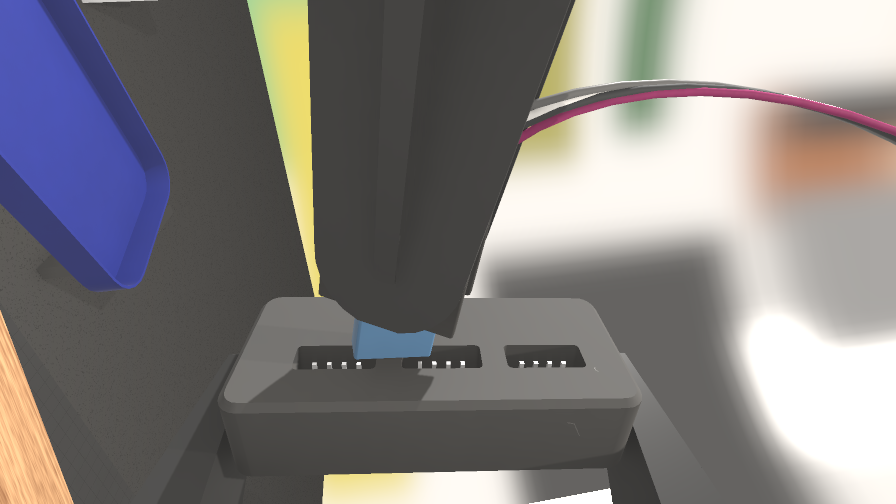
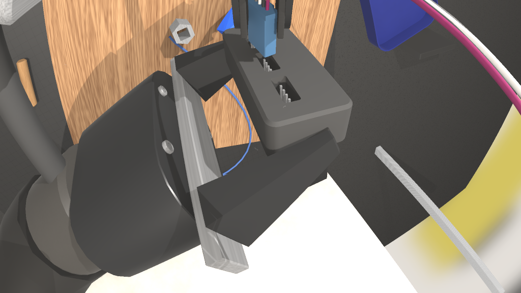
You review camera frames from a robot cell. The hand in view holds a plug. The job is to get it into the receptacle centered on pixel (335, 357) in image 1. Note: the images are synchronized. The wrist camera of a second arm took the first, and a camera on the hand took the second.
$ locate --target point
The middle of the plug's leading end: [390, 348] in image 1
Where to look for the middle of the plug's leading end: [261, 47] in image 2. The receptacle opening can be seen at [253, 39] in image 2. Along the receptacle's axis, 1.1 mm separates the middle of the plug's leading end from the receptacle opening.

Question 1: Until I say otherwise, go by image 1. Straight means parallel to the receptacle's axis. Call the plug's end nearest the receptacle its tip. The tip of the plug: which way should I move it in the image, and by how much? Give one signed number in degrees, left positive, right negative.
-9°

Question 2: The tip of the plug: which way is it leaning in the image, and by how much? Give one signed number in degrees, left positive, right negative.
9°

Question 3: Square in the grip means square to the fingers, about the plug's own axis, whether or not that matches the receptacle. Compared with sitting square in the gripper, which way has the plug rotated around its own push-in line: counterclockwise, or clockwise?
It has rotated counterclockwise, by 30 degrees.

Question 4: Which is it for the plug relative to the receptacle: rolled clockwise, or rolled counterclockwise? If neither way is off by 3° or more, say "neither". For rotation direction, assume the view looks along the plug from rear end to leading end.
Counterclockwise

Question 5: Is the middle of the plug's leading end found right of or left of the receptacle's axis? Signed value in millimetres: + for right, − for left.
+9
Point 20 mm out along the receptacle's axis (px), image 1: [325, 255]
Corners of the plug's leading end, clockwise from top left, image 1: [351, 340], [424, 338], [430, 357], [353, 360]
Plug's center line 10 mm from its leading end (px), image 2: [261, 26]
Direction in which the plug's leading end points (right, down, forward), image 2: [0.00, 0.54, 0.84]
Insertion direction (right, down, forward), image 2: [0.05, 0.65, 0.76]
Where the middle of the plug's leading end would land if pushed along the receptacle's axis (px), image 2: [261, 49]
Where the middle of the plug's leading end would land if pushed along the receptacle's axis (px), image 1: [391, 353]

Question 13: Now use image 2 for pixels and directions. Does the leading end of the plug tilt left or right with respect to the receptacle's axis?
Left

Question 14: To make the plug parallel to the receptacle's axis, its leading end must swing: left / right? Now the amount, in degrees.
2° right
